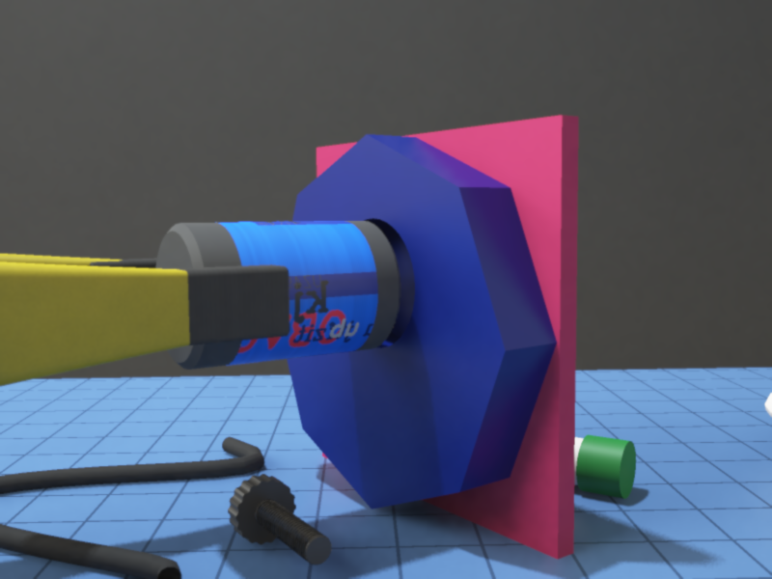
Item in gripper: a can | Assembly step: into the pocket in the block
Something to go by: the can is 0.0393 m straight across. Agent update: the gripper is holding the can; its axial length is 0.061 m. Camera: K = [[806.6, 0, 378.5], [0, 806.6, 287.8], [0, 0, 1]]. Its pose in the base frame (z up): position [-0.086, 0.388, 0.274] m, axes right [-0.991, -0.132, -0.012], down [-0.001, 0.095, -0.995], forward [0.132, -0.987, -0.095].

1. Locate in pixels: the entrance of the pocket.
(374, 283)

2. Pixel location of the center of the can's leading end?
(369, 284)

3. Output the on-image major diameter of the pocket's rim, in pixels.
130 px

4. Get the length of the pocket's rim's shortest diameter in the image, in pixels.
76 px

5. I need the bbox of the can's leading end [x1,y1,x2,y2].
[341, 227, 400, 342]

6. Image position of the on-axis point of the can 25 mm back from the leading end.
(295, 289)

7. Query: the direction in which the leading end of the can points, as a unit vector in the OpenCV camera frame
[0.85, -0.06, 0.53]

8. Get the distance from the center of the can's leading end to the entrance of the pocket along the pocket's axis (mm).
3.2 mm

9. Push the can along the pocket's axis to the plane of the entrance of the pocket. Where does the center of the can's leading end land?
(377, 284)

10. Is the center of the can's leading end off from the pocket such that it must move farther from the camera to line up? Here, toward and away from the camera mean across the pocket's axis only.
Yes

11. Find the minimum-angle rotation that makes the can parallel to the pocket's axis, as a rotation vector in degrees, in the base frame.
[0, 0, 4]

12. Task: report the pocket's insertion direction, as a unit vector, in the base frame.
[-0.72, -0.70, 0.00]

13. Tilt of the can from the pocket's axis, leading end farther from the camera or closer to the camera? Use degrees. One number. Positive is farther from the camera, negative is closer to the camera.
-4

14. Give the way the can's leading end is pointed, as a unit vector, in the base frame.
[-0.77, -0.64, 0.00]

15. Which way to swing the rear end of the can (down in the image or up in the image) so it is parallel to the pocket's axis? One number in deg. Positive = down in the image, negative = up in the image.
1

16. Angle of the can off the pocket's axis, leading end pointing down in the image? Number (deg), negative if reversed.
1

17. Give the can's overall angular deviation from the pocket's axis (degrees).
4°
